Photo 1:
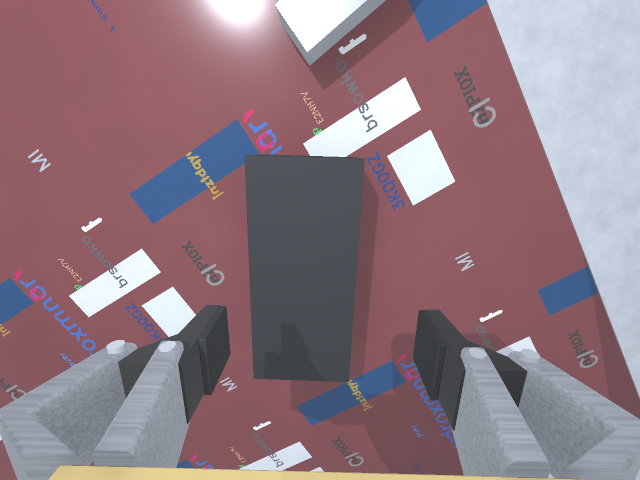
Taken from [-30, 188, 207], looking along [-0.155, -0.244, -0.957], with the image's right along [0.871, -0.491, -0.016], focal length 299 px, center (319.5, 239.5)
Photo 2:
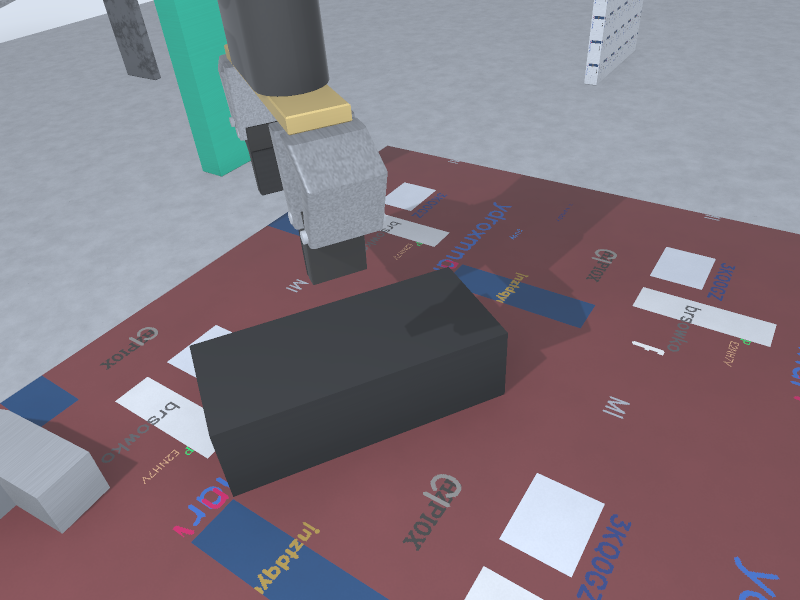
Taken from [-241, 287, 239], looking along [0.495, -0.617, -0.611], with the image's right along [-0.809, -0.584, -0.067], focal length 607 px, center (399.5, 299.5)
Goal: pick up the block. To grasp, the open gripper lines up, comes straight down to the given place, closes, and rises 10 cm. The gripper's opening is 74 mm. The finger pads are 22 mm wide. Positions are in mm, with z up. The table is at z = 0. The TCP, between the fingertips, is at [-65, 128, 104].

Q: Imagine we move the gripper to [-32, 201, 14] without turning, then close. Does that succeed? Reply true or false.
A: false

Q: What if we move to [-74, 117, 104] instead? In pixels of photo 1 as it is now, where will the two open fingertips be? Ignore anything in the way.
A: [224, 359] and [404, 363]

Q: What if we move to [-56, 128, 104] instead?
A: [245, 321] and [434, 325]
